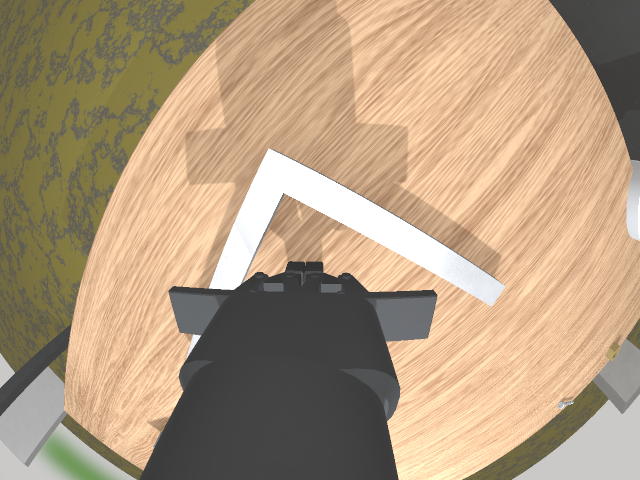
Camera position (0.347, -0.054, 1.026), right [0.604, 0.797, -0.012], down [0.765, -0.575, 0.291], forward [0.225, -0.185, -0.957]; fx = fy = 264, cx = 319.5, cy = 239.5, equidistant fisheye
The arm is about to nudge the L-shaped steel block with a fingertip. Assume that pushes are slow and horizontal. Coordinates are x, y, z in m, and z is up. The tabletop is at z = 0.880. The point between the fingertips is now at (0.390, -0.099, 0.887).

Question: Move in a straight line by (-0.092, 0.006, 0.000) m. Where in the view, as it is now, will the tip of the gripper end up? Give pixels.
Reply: (212, 138)

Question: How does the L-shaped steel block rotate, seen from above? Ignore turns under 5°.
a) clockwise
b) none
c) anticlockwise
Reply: a

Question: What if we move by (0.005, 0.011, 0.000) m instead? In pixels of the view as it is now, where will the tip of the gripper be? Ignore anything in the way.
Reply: (325, 267)

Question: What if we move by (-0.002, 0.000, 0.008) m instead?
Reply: (301, 274)
